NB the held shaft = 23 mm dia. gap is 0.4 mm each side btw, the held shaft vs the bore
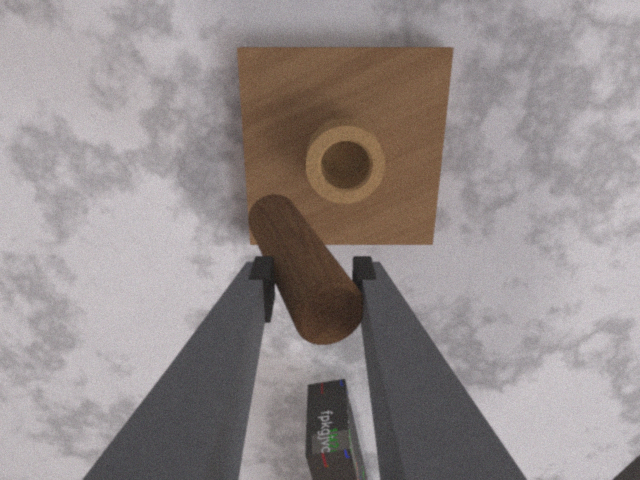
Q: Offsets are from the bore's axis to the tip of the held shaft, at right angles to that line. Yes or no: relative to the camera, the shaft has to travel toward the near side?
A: Yes
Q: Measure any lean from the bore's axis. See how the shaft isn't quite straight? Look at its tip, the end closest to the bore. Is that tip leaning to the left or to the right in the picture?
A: Left
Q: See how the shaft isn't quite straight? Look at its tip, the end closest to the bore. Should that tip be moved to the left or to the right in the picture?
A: Right
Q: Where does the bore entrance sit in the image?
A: (345, 166)
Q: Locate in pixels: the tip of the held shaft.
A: (272, 216)
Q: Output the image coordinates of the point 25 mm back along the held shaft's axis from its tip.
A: (285, 238)
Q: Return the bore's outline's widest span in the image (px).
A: 50
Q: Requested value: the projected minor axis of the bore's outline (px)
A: 48
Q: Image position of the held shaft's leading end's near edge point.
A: (272, 196)
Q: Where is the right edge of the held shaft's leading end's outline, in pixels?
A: (292, 215)
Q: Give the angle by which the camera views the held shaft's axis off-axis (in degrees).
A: 24
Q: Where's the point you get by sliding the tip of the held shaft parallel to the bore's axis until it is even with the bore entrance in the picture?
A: (275, 204)
